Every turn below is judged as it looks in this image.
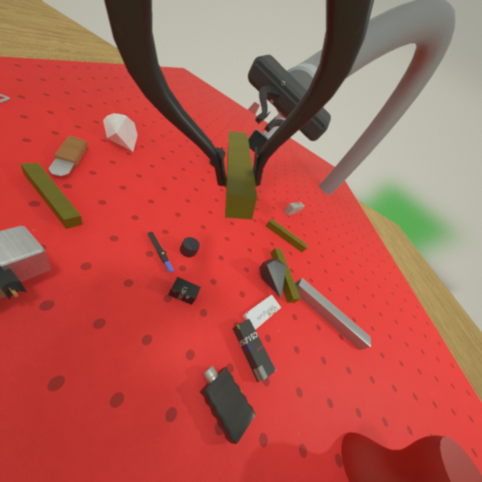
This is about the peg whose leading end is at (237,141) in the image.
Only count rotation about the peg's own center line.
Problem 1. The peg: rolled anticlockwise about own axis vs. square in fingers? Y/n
No

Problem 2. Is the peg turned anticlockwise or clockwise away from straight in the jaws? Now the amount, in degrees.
7° clockwise
